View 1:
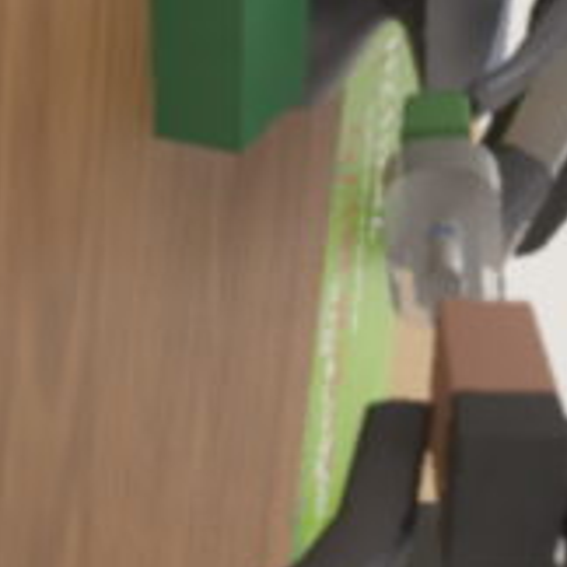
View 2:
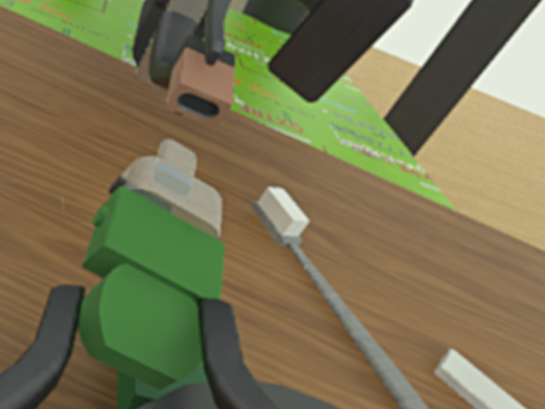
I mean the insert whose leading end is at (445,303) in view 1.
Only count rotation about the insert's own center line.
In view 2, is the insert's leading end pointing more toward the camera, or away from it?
Away
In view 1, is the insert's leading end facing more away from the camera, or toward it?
Toward
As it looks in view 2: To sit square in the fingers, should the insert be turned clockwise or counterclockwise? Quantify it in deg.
Counterclockwise, 28.0°
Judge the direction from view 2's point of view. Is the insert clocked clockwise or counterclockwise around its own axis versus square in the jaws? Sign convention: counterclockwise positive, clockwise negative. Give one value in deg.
-28.0
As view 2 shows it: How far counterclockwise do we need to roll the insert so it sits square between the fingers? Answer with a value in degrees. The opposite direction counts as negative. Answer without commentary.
28.0
